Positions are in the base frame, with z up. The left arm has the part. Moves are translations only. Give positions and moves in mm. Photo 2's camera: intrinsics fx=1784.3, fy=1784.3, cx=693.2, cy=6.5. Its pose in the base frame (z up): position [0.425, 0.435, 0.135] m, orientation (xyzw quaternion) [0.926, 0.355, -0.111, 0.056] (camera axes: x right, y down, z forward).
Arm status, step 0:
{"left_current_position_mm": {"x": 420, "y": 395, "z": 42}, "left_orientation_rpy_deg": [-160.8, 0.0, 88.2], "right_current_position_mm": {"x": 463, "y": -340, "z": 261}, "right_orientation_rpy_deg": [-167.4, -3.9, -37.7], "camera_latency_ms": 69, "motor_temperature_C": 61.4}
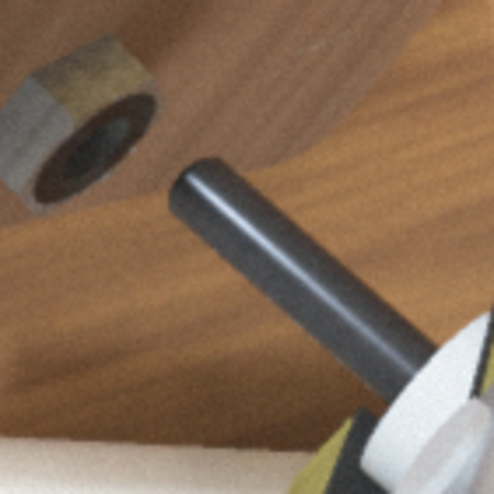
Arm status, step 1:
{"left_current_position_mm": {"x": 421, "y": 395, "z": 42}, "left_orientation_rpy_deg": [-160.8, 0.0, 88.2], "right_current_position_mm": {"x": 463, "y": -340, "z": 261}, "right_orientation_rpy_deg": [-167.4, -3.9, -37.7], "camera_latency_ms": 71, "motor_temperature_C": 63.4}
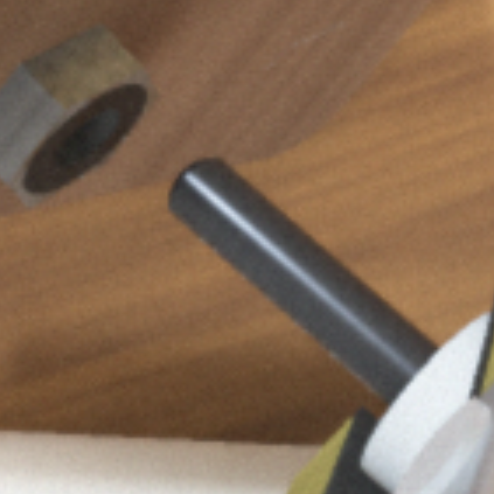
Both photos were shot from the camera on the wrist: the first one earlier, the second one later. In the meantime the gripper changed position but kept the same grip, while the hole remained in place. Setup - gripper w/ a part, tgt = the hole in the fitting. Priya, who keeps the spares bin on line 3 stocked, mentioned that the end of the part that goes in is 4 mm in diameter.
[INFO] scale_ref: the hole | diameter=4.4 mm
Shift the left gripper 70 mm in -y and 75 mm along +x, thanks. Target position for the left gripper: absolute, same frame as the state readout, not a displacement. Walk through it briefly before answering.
Now at {"x": 421, "y": 395, "z": 42}
Move by {"x": 75, "y": -70, "z": 0}
x: 421 + 75 = 496
y: 395 - 70 = 325
z: 42 + 0 = 42
So: {"x": 496, "y": 325, "z": 42}

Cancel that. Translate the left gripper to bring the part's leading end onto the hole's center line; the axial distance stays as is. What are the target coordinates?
{"x": 421, "y": 393, "z": 44}
